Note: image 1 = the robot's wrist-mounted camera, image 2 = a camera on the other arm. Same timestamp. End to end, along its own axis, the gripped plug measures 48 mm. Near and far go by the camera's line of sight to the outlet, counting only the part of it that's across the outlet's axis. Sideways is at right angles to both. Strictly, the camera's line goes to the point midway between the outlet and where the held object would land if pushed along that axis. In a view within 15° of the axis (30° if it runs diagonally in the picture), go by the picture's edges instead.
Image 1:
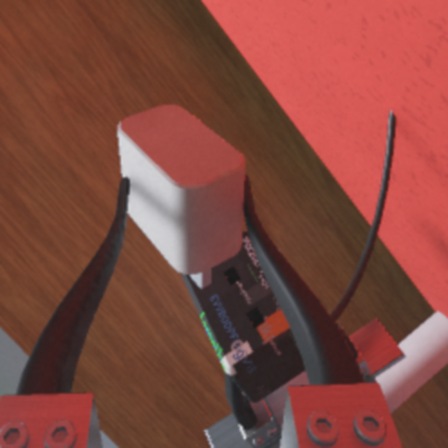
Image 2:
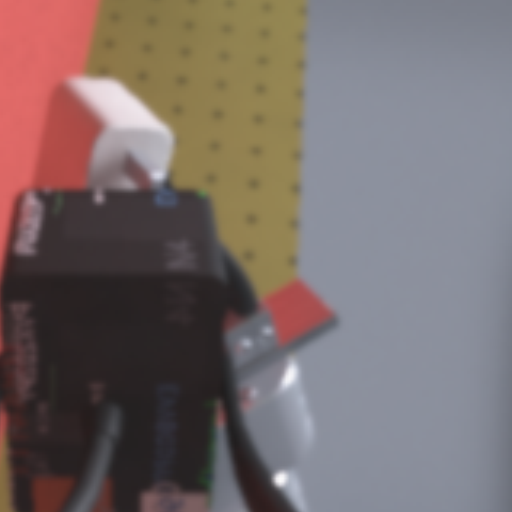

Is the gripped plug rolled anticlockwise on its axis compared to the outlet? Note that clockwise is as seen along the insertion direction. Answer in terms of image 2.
yes
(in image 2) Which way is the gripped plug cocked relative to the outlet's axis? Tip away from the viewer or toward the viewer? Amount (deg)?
2° away
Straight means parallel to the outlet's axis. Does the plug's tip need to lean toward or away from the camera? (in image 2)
It needs to lean toward the camera.
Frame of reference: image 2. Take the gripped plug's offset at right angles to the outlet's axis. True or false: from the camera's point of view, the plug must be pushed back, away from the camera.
False
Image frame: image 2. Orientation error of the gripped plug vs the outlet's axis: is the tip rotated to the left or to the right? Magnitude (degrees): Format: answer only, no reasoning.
23° right
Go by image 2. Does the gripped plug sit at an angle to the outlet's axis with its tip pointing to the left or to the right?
right
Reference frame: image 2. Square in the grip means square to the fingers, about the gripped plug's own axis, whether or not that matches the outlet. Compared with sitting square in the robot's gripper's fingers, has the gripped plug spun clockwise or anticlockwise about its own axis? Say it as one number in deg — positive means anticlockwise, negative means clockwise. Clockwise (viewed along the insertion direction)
32
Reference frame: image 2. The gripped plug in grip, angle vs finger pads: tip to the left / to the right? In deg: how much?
0°
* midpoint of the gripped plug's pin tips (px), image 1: [182, 258]
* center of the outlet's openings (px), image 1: [243, 295]
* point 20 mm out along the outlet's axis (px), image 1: [226, 270]
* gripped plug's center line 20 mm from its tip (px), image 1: [180, 213]
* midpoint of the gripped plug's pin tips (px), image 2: [145, 225]
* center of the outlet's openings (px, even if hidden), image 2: [103, 314]
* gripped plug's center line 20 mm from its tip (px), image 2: [114, 189]
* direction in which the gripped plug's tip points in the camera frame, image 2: [0.40, 0.46, -0.79]
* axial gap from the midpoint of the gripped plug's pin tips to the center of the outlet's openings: 52.3 mm
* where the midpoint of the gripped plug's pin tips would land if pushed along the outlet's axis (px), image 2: [152, 356]
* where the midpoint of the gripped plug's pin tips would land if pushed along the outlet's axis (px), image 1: [233, 329]
